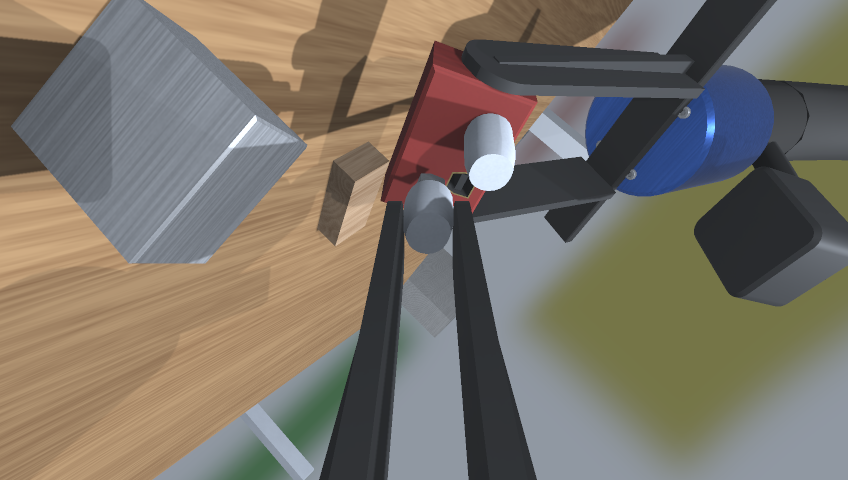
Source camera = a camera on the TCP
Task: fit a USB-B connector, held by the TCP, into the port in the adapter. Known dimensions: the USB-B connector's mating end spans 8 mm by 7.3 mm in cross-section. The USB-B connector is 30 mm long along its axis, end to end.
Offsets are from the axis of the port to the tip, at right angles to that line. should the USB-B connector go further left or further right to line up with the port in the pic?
further right
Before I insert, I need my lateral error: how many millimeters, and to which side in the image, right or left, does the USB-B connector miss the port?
10.3 mm, left
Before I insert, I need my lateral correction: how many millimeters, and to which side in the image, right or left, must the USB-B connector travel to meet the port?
10.3 mm, right
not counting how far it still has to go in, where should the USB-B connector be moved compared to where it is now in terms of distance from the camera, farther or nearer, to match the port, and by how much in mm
farther, 2.3 mm
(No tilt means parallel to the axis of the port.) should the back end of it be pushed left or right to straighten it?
left
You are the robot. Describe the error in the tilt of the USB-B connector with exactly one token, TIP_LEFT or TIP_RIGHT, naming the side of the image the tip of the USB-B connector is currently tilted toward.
TIP_LEFT
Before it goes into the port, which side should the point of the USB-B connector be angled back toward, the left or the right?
It should be angled back toward the right.
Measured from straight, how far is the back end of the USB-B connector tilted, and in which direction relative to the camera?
15°, toward the camera
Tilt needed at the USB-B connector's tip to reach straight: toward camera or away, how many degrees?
Toward, 15°
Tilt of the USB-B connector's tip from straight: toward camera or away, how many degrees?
Away, 15°
